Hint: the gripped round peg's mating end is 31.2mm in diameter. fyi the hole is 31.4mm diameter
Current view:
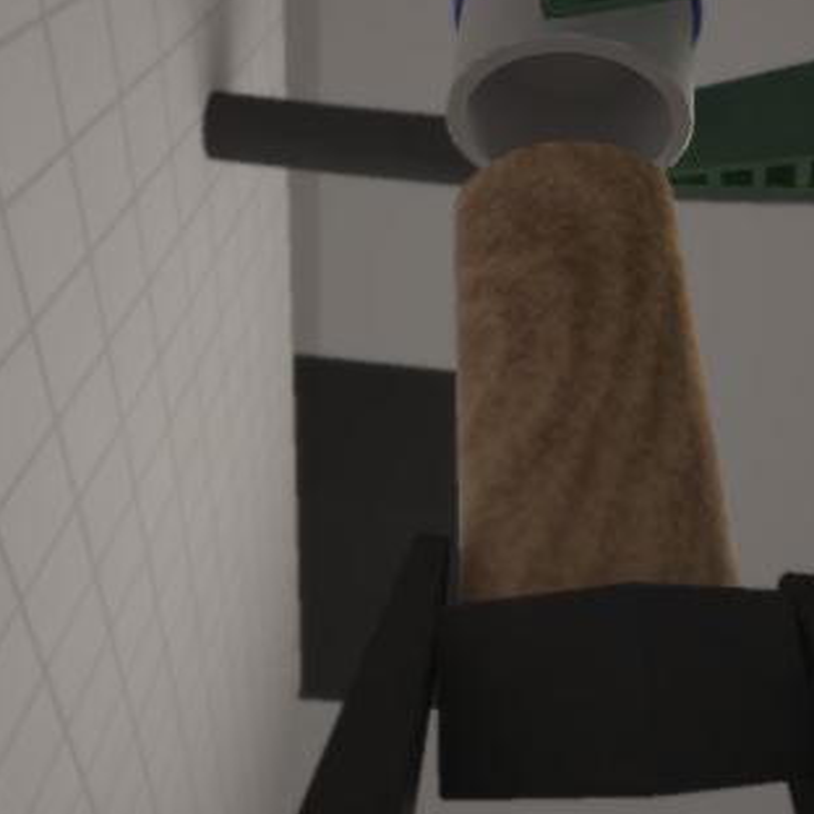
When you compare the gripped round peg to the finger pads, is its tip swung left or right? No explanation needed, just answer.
Left
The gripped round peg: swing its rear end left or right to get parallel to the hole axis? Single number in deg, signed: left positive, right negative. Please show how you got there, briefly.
Tip at (561, 200)
50 mm back along its center line: (595, 559)
If it were straight, that would be at (531, 559)
The difference has a component of 64.3 px right
At about 8.71 px/mm, that's 64.3 / 8.71 = 7.4 mm
Its rear end leans asin(7.4 / 50) = 9° that way, so its tip points left
Answer: 9
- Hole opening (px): (567, 127)
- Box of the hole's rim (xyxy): [465, 52, 672, 188]
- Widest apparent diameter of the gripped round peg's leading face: 189 px
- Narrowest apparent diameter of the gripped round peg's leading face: 108 px
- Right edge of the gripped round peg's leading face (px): (655, 196)
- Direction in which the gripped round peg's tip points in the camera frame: [-0.05, -0.88, 0.47]
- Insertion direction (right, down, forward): [0.10, -0.88, 0.46]
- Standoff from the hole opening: 13.3 mm
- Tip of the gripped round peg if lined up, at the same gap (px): (561, 200)
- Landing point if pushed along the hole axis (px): (567, 128)
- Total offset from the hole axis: 0.1 mm
